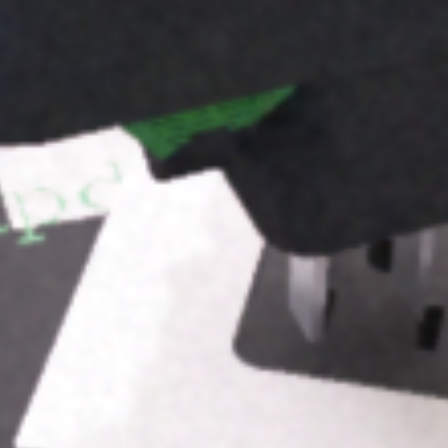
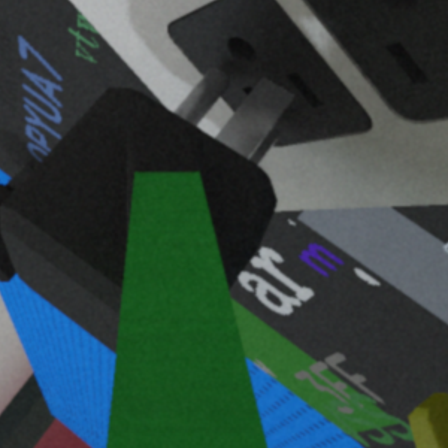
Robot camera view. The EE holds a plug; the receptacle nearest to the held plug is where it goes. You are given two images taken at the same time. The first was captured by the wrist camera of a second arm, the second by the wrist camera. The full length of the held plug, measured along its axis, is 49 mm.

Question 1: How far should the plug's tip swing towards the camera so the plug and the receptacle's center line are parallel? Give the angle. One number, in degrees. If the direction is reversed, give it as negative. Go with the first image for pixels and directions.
0
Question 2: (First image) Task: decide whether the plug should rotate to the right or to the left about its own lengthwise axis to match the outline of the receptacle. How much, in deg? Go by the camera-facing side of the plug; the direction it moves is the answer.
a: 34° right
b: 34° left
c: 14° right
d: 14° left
b
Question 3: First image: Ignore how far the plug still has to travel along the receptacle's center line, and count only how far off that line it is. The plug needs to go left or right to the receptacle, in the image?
Right
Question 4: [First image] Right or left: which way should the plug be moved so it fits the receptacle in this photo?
right
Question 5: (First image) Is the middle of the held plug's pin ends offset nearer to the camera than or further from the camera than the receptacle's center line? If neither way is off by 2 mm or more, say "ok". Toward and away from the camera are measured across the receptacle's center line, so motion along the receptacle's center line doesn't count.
ok
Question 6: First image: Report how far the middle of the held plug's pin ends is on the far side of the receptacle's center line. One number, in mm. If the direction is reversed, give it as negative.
-1.0
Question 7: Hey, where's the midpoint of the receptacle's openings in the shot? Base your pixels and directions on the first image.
[381, 289]
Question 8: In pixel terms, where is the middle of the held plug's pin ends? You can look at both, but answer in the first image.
[339, 283]
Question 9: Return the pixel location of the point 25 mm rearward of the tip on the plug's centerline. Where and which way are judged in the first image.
[350, 107]
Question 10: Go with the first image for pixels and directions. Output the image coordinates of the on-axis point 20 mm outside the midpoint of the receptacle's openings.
[393, 151]
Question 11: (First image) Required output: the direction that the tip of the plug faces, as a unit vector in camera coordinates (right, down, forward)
[0.00, 0.66, 0.75]
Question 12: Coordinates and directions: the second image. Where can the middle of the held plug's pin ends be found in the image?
[248, 92]
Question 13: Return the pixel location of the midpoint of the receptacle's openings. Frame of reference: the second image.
[262, 75]
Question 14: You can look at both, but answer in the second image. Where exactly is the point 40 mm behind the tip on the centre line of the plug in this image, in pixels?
[113, 261]
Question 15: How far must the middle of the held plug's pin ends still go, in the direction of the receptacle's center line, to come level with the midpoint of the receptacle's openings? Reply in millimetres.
1.4 mm
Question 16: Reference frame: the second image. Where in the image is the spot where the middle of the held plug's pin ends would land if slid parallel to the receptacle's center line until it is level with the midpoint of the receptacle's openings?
[252, 87]
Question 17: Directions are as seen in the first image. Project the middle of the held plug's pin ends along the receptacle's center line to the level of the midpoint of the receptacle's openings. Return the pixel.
[338, 292]
